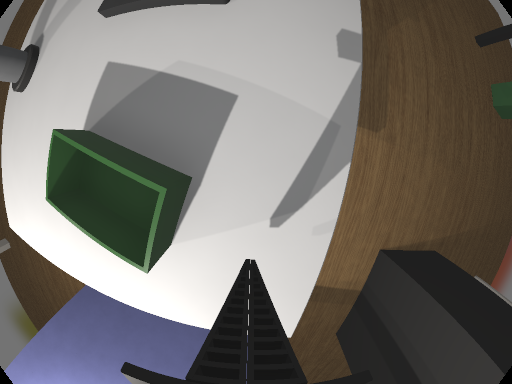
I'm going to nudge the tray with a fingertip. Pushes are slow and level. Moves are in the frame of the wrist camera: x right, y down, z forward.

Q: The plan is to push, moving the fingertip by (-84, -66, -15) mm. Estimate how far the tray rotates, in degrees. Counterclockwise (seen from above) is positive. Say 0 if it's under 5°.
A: 15

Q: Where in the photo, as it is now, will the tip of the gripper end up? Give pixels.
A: (141, 179)

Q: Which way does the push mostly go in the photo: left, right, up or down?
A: left
